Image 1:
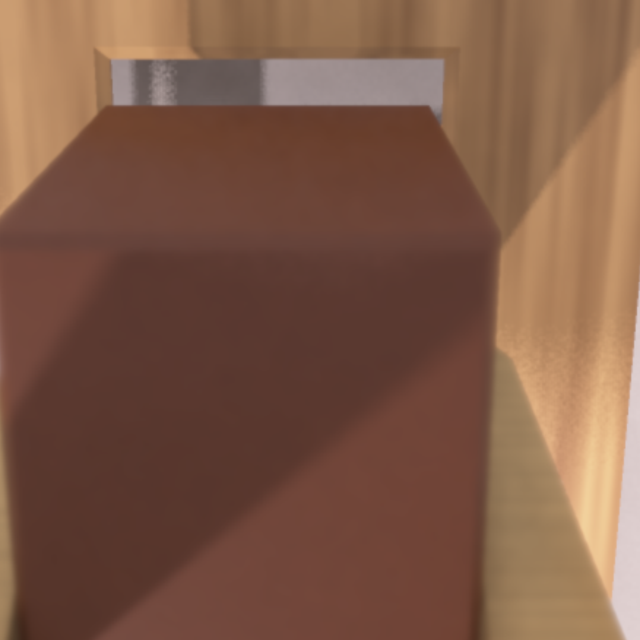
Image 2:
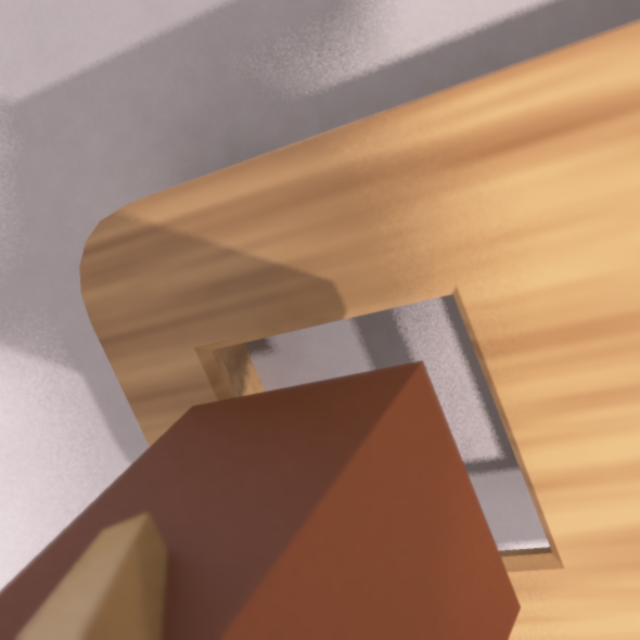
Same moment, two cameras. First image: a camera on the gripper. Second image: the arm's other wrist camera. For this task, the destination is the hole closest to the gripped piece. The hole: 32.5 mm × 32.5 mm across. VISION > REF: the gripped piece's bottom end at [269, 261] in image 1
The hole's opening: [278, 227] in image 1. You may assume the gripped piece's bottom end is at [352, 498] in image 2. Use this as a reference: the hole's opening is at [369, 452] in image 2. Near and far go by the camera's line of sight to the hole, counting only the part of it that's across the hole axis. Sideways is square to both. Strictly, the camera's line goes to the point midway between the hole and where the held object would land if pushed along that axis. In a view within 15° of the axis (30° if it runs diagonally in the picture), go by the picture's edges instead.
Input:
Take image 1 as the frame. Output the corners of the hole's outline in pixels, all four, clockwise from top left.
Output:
[107, 60], [446, 60], [435, 380], [123, 380]
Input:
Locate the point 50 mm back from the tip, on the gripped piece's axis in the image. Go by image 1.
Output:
[247, 461]
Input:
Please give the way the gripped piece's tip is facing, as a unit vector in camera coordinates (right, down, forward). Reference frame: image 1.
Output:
[0.00, -0.36, 0.93]
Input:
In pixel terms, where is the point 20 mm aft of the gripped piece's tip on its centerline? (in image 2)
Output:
[273, 613]
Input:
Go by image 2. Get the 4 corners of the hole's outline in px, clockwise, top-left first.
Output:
[206, 355], [449, 298], [549, 559], [306, 576]
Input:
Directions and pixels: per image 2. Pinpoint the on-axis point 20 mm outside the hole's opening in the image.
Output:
[299, 552]
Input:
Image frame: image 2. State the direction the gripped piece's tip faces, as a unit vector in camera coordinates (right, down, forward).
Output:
[0.47, -0.41, 0.79]
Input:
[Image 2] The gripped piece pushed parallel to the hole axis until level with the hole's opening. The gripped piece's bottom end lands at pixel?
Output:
[380, 456]
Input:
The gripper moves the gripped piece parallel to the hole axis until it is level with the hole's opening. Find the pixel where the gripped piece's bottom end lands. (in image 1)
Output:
[271, 239]
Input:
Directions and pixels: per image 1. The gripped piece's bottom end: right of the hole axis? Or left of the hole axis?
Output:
Left
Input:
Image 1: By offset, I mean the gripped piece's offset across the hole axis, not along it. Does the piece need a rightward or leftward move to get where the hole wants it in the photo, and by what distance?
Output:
Rightward, 1 mm
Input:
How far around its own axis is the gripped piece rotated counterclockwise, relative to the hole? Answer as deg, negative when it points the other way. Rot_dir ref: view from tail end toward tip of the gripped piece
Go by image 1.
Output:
0
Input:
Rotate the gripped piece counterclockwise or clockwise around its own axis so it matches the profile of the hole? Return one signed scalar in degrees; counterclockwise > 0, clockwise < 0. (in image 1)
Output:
0
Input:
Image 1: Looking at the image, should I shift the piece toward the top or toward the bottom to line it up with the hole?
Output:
Shift it toward the top of the image.
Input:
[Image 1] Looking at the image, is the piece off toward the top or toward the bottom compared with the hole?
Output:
It's off toward the bottom of the image.
